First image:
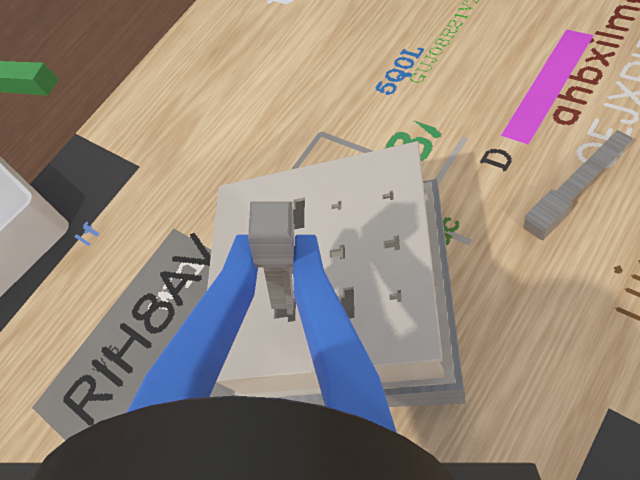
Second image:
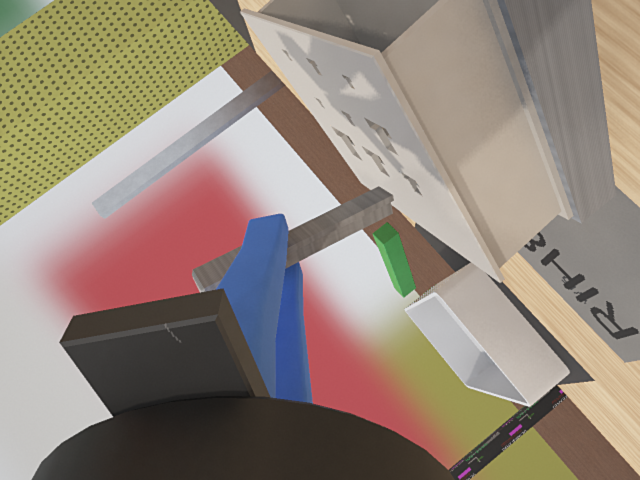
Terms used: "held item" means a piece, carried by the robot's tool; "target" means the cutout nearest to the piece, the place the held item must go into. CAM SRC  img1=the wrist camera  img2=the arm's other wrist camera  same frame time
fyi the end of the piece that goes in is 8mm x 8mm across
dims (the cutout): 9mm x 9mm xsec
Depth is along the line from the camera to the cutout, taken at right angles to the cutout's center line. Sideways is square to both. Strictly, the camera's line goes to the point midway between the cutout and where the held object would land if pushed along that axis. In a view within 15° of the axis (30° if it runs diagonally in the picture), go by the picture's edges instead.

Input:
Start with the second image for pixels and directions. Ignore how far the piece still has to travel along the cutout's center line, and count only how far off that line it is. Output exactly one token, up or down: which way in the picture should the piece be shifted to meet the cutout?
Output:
down

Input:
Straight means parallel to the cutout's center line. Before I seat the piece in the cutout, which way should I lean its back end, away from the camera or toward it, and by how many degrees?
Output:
Away from the camera, by 15 degrees.

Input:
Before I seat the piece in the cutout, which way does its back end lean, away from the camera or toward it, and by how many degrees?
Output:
Toward the camera, by 15 degrees.

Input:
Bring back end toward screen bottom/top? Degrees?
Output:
Toward screen bottom, 14°

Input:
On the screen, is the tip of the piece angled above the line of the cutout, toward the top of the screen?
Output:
No

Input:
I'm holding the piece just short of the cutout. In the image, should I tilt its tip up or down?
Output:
Up

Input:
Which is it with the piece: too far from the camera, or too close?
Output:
Too close to the camera, 3 mm.

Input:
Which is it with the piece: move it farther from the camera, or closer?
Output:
Move it farther from the camera, 3 mm.

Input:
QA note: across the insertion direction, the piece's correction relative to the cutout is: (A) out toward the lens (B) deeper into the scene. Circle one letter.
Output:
B
